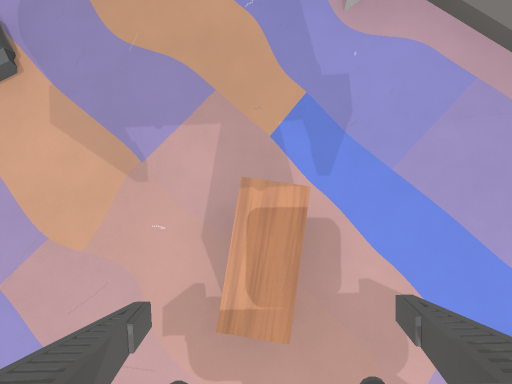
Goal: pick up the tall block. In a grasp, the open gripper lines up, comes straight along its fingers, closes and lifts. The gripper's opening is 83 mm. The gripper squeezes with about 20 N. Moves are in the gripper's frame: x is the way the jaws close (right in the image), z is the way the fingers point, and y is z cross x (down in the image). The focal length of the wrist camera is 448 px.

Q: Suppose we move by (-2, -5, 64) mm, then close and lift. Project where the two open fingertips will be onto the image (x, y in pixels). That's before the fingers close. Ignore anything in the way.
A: (180, 257) and (352, 252)

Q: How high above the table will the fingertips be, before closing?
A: 40 mm

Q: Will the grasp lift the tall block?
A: Yes
